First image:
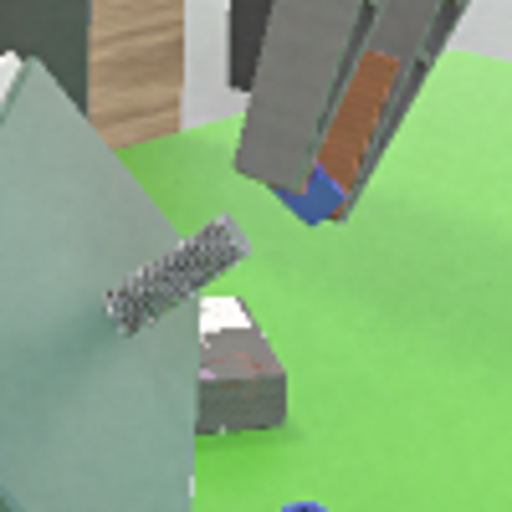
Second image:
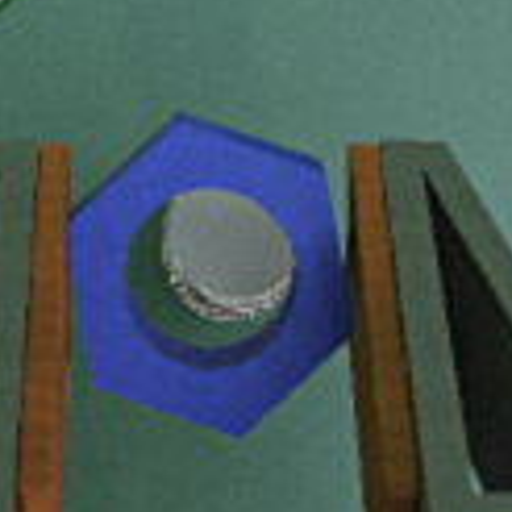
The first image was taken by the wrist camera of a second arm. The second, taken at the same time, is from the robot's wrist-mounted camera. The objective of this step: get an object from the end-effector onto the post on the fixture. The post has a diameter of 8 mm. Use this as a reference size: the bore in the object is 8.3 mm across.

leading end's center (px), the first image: (279, 193)
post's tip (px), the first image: (237, 233)
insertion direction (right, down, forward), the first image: [-0.81, 0.56, 0.19]
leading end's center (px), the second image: (209, 260)
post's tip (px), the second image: (238, 226)
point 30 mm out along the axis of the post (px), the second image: (254, 178)
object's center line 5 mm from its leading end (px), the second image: (209, 273)
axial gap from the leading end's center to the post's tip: 8.2 mm
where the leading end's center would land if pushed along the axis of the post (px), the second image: (207, 269)
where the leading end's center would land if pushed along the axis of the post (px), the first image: (235, 224)

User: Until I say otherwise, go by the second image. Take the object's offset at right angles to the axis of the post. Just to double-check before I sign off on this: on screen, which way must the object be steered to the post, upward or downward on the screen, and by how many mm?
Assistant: Upward, 2.2 mm

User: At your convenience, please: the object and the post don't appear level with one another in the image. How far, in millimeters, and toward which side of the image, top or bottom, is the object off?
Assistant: Toward the bottom, 2.2 mm

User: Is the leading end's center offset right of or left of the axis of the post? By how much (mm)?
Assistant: left, 1.7 mm

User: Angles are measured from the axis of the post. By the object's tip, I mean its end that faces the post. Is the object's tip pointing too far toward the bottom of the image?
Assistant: No

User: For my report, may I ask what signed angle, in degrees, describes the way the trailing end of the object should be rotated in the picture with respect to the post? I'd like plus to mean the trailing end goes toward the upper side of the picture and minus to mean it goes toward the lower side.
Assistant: +11°

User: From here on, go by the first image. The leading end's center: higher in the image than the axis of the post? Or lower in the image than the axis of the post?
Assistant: higher

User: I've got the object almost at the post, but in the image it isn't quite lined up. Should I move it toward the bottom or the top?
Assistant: bottom
